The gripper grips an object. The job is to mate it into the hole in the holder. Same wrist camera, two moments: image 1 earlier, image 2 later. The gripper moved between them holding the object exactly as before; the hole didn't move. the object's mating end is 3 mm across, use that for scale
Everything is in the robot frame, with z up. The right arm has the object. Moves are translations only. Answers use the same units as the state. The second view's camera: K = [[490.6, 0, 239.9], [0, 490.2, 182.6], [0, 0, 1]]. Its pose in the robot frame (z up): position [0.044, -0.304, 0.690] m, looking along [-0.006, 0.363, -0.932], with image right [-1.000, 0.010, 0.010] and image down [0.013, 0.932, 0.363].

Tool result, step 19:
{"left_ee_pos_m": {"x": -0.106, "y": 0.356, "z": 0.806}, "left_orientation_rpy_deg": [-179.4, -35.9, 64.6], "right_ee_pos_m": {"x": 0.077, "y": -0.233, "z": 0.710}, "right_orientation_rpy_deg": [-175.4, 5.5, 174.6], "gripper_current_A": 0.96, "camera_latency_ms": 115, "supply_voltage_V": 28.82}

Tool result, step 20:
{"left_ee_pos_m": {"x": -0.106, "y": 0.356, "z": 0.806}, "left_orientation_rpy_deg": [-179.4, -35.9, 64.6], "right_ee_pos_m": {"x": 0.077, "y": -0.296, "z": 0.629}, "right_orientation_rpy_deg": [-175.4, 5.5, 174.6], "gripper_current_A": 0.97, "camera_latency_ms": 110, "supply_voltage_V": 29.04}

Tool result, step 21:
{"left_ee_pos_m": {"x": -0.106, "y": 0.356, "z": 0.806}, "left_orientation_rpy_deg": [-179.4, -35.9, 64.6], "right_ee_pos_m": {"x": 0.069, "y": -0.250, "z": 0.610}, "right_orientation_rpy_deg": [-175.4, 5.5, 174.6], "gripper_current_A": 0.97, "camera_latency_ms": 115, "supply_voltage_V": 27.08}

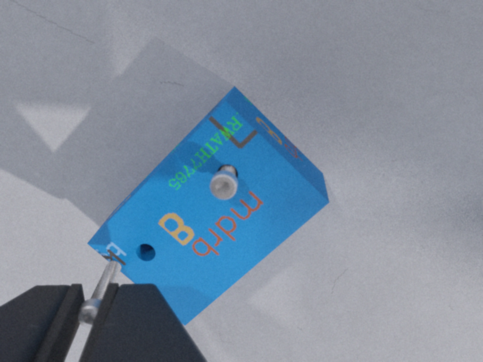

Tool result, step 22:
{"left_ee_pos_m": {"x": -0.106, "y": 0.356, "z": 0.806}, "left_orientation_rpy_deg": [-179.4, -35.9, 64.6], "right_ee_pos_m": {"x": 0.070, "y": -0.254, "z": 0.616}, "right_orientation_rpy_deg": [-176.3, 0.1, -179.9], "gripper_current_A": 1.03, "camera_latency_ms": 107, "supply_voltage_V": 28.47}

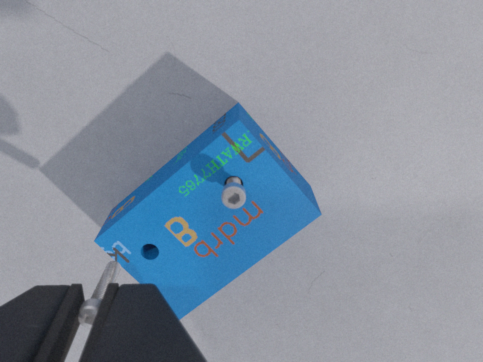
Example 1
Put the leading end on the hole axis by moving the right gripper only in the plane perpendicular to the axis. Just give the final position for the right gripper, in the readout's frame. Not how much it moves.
{"x": 0.064, "y": -0.254, "z": 0.616}
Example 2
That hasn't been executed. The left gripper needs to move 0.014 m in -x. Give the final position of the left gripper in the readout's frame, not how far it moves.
{"x": -0.120, "y": 0.356, "z": 0.806}
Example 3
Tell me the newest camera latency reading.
107 ms
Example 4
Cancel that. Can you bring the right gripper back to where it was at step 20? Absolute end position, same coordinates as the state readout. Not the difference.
{"x": 0.077, "y": -0.296, "z": 0.629}
